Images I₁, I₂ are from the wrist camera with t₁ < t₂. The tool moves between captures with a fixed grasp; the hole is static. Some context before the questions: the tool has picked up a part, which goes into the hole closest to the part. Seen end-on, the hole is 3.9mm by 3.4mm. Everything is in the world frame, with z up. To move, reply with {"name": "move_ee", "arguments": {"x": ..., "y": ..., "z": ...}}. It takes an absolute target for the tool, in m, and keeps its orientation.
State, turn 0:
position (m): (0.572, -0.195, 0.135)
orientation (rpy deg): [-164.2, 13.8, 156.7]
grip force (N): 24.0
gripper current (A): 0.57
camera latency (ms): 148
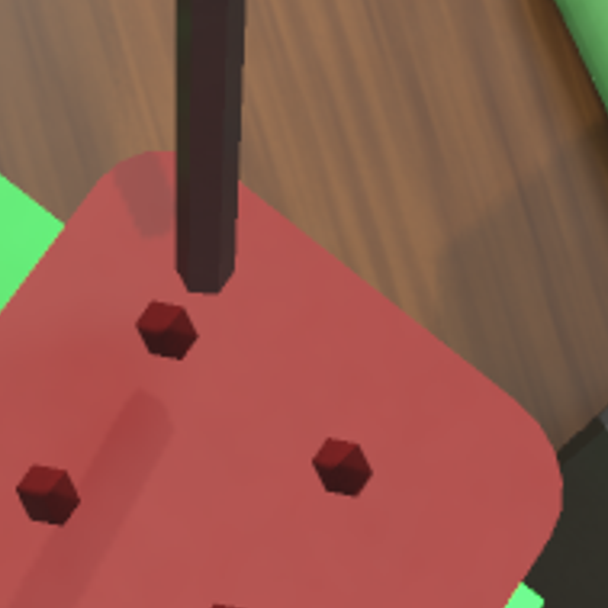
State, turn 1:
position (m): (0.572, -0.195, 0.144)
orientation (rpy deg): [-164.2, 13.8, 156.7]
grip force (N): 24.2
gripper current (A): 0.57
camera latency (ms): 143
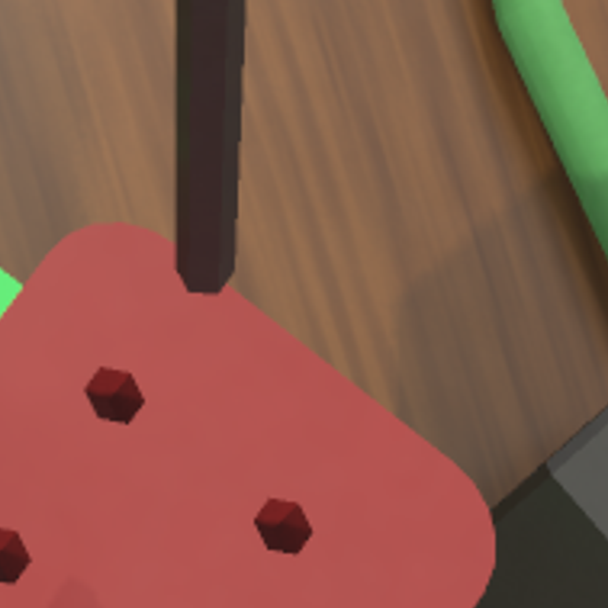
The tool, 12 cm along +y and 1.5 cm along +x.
{"name": "move_ee", "arguments": {"x": 0.587, "y": -0.075, "z": 0.144}}
